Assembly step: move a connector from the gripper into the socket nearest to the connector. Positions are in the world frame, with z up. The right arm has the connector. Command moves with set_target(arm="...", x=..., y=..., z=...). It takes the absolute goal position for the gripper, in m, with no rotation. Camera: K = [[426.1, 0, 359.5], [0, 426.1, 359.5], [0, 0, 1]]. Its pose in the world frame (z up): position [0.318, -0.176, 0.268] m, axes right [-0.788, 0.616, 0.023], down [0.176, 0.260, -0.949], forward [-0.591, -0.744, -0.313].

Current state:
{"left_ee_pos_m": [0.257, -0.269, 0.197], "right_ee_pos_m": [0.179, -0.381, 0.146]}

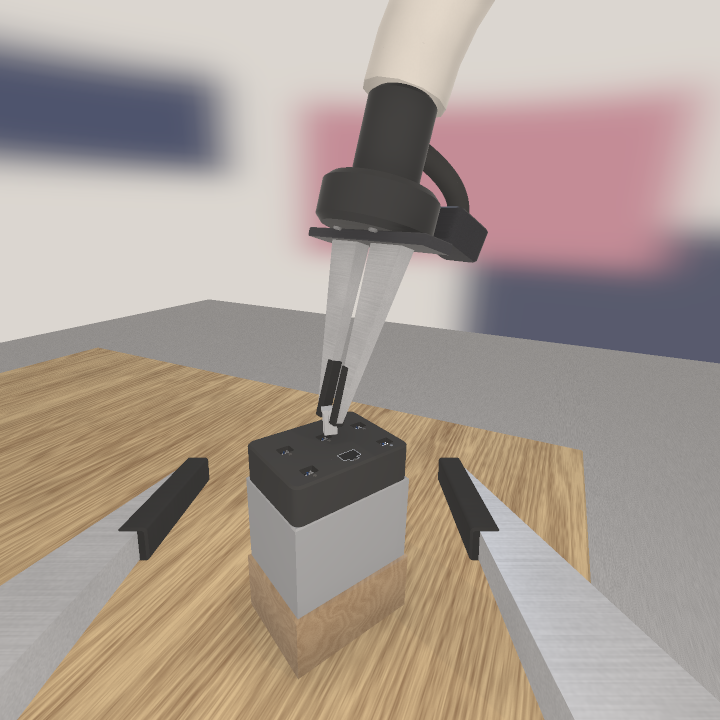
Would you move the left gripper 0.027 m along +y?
set_target(arm="left", x=0.257, y=-0.242, z=0.197)
